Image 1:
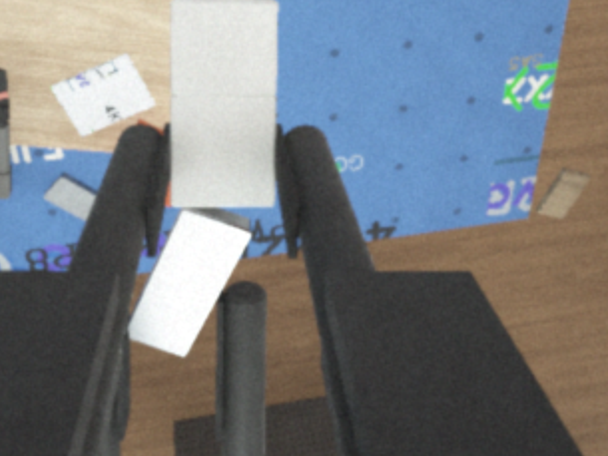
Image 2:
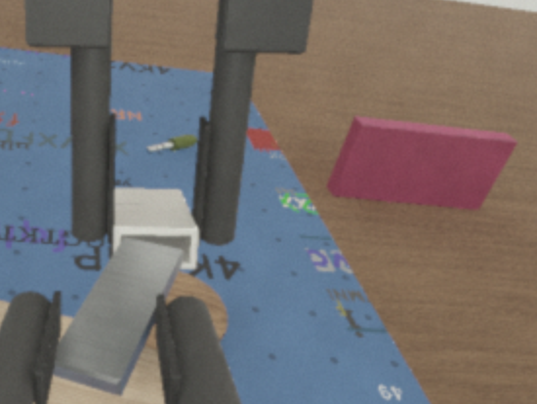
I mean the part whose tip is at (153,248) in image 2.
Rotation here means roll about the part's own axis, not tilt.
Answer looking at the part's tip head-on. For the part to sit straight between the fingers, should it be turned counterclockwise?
Yes
